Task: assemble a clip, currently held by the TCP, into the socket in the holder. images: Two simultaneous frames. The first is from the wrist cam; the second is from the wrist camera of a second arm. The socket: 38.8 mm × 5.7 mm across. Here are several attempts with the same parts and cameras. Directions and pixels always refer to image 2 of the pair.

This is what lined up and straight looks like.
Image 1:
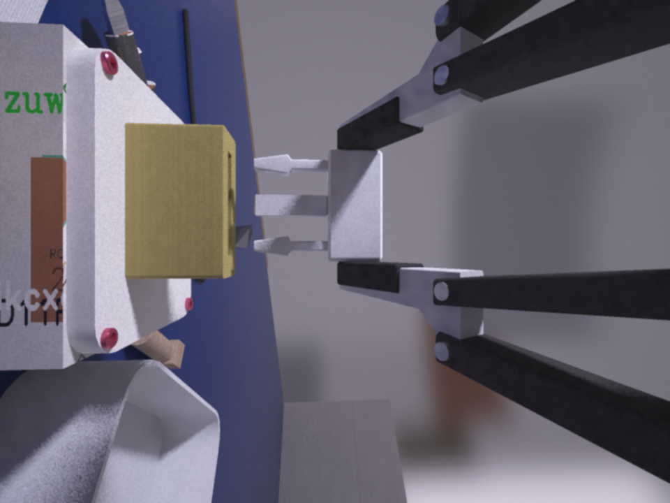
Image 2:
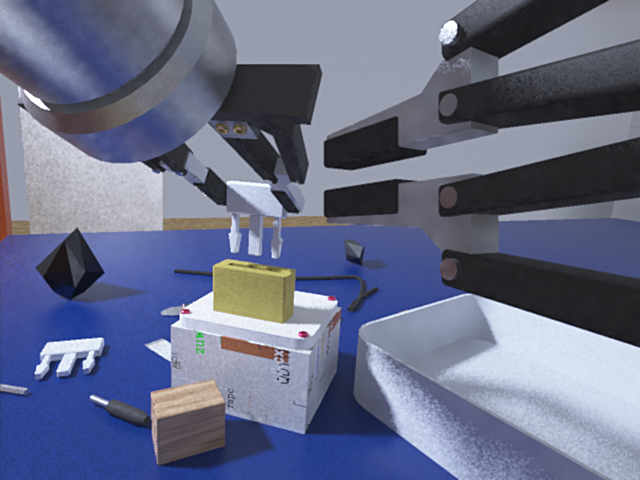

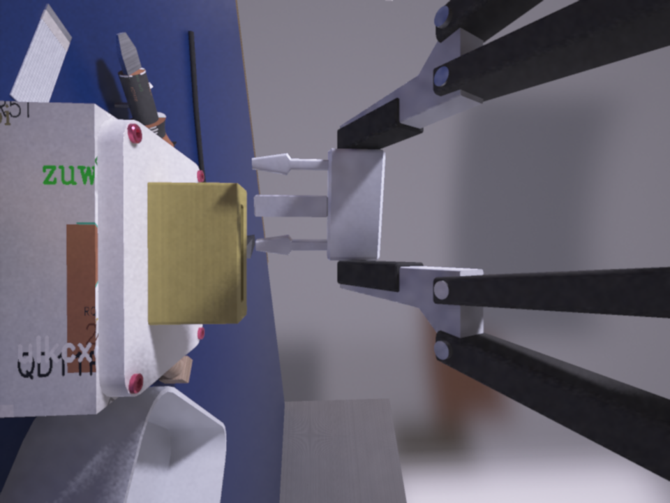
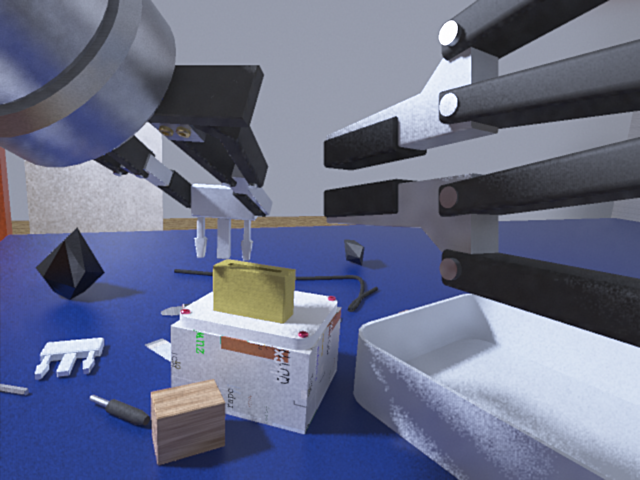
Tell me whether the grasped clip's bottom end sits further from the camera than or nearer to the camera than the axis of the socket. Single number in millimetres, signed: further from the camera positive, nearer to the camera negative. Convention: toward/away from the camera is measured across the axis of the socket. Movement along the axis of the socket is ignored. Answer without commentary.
-1
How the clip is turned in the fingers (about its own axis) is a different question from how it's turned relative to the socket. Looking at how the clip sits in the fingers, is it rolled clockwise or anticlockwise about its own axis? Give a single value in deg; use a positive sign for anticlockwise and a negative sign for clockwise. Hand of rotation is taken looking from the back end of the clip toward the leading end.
16
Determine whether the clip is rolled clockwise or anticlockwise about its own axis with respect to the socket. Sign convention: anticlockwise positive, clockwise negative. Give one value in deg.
15
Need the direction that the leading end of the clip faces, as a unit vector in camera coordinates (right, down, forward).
[-0.06, 0.98, 0.20]

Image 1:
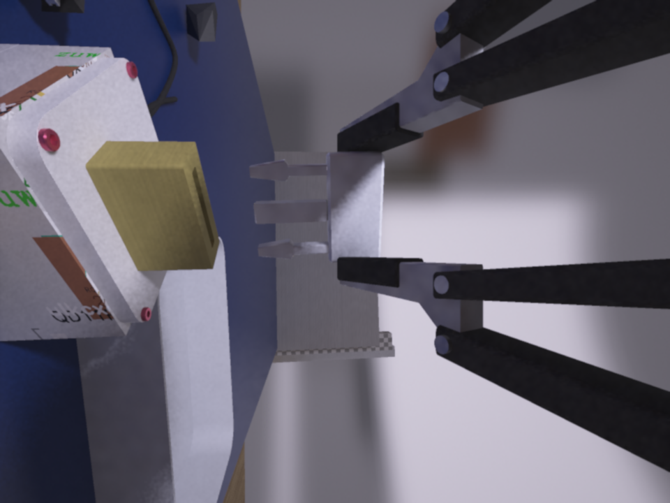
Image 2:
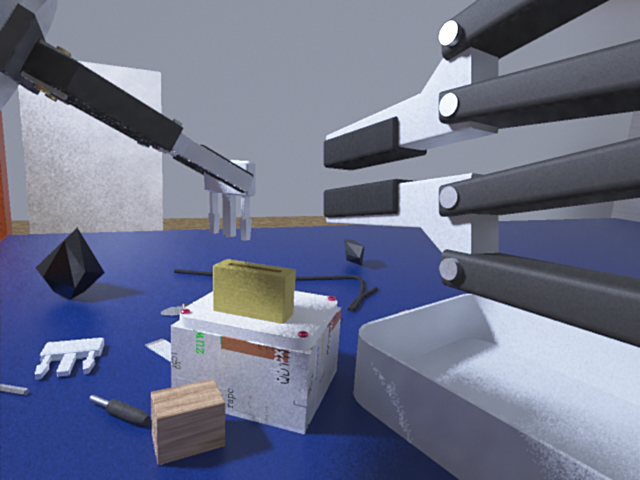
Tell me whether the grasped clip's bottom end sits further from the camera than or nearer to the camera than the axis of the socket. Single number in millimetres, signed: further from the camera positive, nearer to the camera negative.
-9
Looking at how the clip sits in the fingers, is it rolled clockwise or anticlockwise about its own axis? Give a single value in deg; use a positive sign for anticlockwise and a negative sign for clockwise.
22
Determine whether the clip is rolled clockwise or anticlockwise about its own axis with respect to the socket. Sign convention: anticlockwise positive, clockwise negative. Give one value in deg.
-21
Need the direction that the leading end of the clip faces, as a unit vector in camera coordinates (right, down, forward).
[-0.03, 0.98, 0.19]

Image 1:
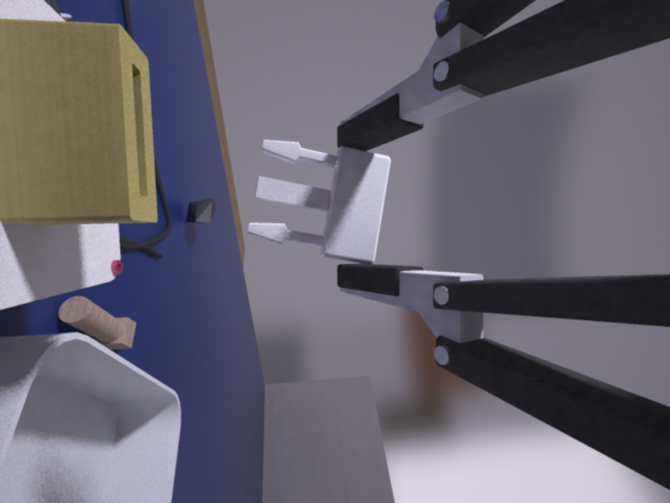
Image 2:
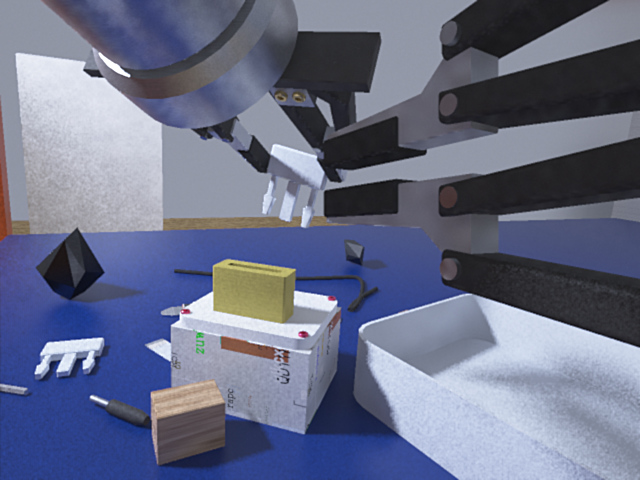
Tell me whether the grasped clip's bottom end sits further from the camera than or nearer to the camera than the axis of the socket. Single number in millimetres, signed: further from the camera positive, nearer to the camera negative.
9
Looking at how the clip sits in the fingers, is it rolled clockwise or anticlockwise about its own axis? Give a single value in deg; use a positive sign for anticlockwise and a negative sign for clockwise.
0
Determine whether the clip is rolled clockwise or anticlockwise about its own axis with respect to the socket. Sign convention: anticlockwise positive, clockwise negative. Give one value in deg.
-3
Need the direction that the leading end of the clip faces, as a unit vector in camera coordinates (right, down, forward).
[-0.26, 0.94, 0.22]

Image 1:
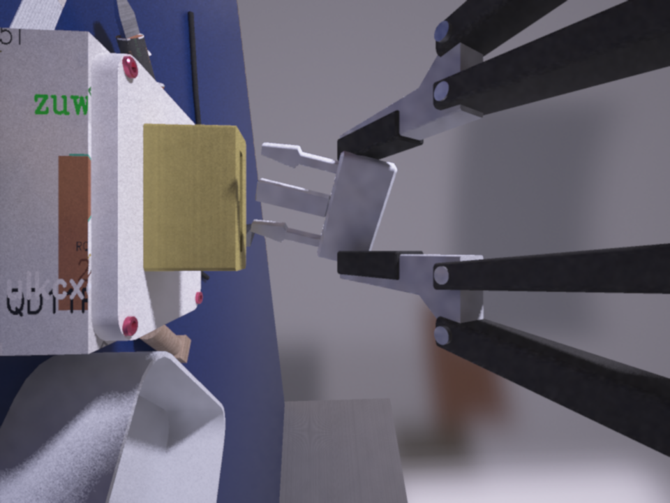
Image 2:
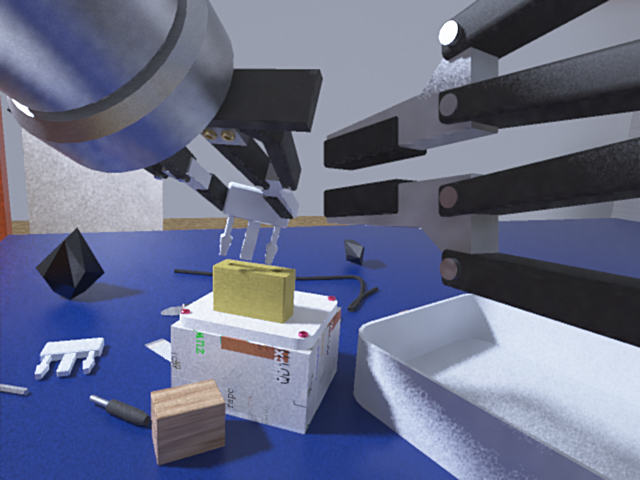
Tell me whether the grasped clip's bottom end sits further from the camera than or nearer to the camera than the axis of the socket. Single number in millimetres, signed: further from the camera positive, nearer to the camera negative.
-4
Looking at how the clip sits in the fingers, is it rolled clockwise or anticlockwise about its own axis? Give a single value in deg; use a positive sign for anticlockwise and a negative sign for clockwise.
28
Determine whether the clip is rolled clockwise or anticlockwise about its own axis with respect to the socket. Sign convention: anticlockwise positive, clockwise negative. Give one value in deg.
28
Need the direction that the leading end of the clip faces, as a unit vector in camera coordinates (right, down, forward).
[-0.28, 0.93, 0.26]

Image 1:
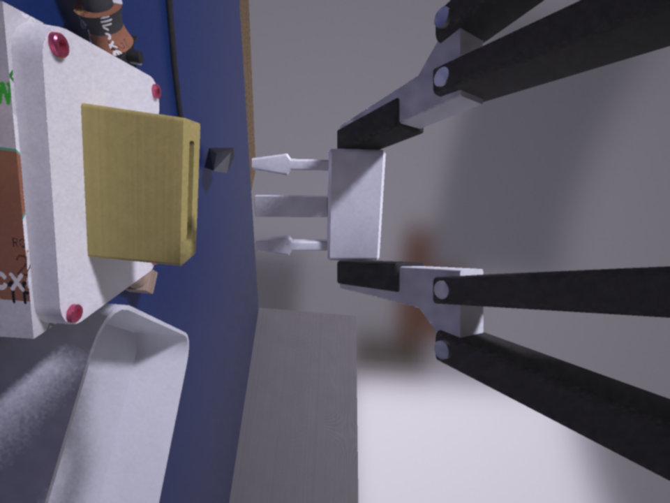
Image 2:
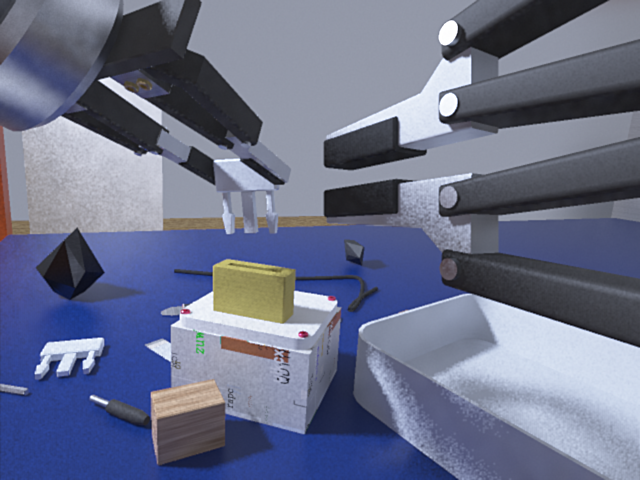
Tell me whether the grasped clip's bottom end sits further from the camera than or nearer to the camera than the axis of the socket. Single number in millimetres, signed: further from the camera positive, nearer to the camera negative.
-7
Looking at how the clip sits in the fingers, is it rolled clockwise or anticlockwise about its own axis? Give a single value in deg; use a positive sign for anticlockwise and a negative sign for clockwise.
17
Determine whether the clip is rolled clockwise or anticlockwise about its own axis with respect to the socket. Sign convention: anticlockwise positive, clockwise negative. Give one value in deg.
2
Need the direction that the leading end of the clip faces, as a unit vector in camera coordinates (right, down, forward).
[0.06, 0.98, 0.19]
